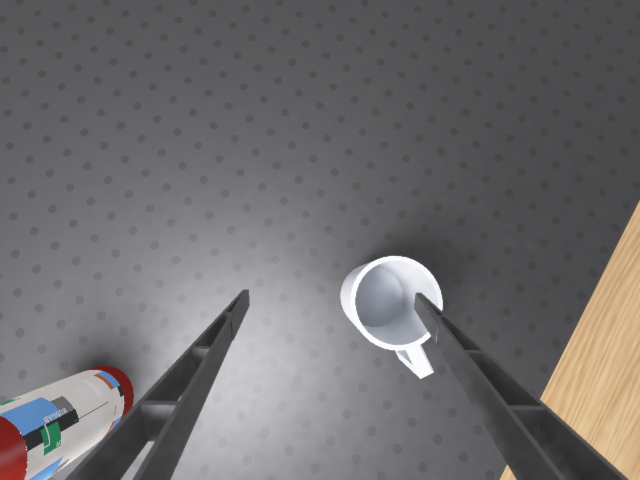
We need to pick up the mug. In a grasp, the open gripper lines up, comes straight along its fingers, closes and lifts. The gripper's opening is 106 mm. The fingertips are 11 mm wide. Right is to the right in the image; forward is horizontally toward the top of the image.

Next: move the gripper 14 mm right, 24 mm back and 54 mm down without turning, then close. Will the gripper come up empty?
Yes.
